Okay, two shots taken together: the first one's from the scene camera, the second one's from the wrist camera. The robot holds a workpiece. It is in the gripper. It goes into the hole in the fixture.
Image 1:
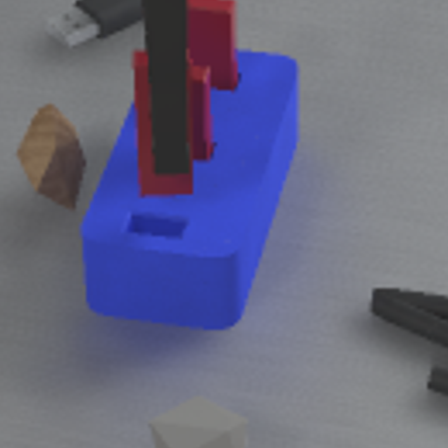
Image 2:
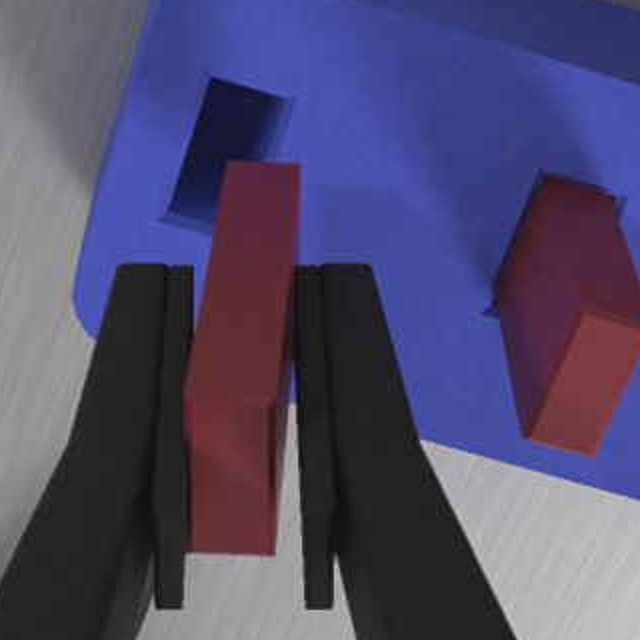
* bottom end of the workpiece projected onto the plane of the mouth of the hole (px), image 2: [265, 191]
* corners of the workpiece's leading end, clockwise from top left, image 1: [140, 183], [189, 180], [191, 194], [142, 197]
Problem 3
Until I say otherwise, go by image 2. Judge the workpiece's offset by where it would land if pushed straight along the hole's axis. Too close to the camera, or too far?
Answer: Too far.
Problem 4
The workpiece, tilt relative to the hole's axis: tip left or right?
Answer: right
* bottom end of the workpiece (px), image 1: [166, 188]
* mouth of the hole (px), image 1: [155, 224]
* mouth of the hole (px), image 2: [225, 159]
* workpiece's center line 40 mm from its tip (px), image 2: [233, 452]
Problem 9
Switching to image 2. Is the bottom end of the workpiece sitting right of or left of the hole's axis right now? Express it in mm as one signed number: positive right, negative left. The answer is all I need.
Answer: 4.1
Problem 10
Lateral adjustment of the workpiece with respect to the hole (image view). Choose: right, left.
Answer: Left
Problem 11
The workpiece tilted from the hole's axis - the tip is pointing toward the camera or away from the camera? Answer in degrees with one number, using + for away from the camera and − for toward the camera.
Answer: -0.4
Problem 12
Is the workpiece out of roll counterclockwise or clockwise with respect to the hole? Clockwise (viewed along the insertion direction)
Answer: counterclockwise
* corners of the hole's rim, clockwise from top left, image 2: [210, 79], [286, 101], [240, 236], [166, 215]
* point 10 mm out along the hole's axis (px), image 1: [154, 194]
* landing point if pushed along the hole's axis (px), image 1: [167, 214]
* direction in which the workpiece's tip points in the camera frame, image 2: [0.07, -0.44, 0.89]
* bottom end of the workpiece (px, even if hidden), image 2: [264, 229]
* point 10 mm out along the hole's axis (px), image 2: [222, 201]
